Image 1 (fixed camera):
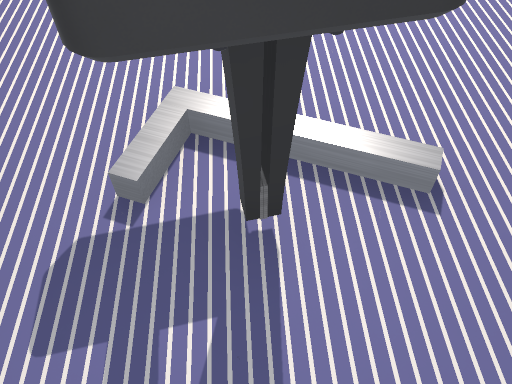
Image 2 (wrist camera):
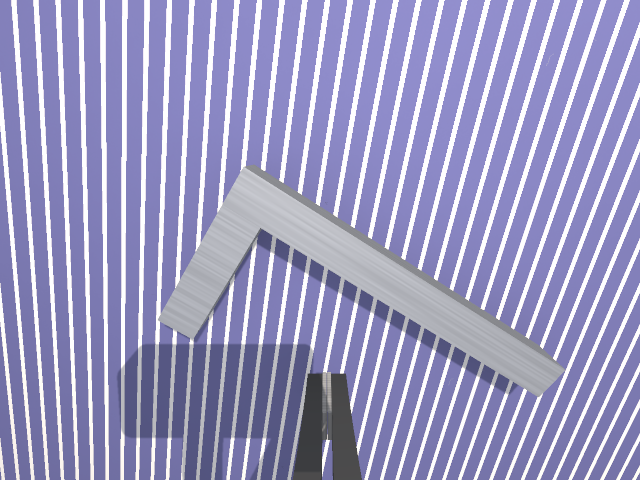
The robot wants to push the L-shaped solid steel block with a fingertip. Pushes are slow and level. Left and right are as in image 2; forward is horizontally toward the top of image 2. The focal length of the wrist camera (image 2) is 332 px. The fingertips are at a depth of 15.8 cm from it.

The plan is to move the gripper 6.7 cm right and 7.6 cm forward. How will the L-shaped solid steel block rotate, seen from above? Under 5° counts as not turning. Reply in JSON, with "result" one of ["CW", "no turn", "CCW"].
{"result": "CCW"}

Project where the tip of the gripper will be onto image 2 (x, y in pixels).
[490, 228]
